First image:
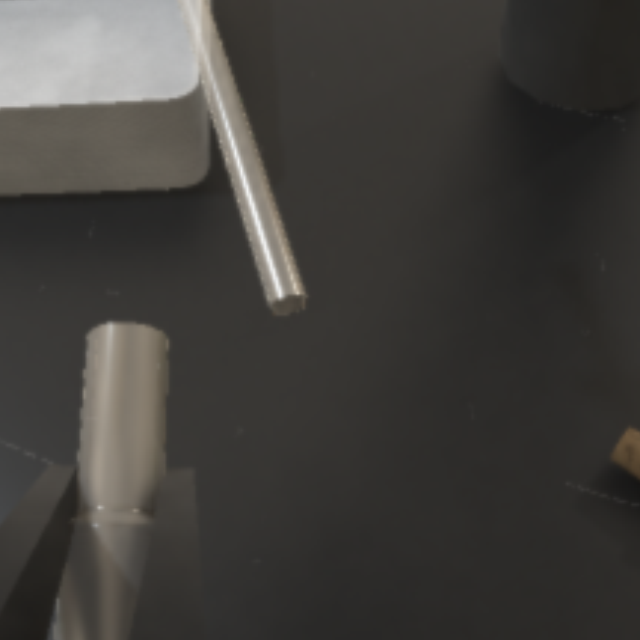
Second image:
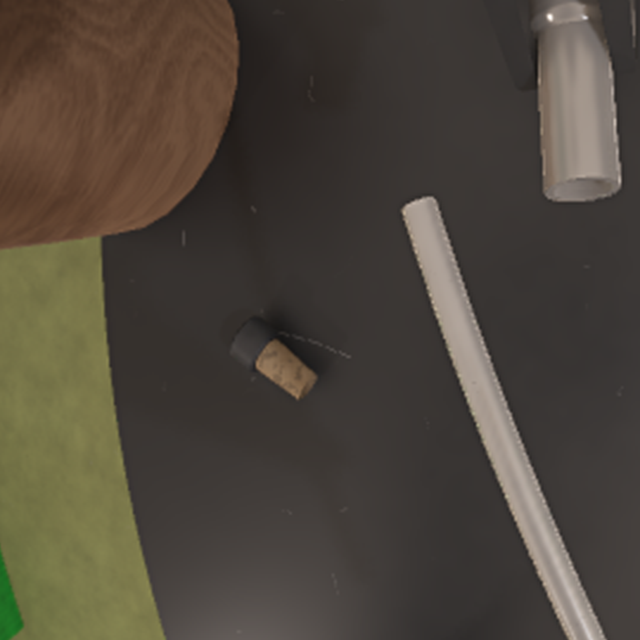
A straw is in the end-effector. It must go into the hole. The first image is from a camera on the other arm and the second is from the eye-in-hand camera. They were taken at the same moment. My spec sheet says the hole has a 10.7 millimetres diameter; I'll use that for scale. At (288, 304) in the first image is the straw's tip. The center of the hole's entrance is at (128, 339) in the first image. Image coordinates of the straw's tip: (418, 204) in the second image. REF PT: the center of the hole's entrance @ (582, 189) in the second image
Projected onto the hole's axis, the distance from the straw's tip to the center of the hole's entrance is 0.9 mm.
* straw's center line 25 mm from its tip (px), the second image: (464, 342)
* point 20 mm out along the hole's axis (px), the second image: (592, 299)
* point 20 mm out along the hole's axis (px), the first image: (134, 236)

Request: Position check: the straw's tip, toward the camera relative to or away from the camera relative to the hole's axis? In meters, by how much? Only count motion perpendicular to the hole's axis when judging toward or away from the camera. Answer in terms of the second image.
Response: 0.0038 m toward

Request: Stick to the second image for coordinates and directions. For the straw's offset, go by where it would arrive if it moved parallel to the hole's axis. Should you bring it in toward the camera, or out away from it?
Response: Out away from it
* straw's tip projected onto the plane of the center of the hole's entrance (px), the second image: (418, 199)

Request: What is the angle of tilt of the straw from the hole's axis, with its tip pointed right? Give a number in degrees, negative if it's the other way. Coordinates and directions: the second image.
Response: -14

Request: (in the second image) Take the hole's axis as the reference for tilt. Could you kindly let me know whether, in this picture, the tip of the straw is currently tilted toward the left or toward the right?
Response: The tip is tilted toward the left.
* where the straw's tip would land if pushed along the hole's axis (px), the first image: (288, 310)

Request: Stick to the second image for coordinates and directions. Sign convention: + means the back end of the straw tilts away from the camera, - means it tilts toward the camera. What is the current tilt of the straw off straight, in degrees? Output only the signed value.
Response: +3
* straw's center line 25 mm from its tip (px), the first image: (250, 185)

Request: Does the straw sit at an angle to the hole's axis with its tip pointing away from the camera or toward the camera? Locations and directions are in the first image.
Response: toward

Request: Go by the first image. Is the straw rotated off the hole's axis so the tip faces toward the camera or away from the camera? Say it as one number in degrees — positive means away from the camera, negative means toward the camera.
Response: -7
